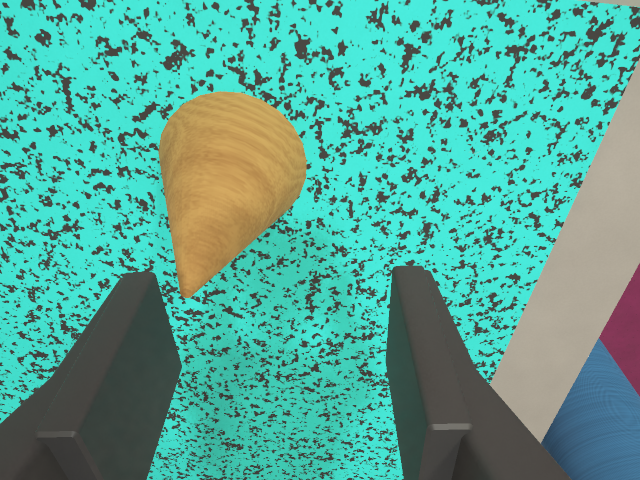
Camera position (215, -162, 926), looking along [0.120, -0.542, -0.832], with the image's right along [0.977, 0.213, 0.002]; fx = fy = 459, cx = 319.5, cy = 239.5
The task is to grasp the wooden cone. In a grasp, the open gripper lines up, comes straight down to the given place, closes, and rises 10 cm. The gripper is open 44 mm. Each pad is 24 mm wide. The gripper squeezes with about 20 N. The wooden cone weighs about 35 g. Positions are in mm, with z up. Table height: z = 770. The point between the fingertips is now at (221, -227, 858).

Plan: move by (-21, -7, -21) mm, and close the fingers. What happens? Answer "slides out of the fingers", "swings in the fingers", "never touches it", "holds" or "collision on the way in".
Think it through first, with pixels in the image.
Open fingertips: (102, 270) and (283, 266)
Their height above the table: 67 mm
Way in: clear.
The fingers overlap it by 5 mm from their tips.
Width at the pads: 5 mm
Once gripped, the pads press on it about 20° from head-on.
Weight: about 35 g
Center of mass: (224, 189), 0 mm horizontally from the middle of where it's gripped
The pads can hold that.
Answer: holds
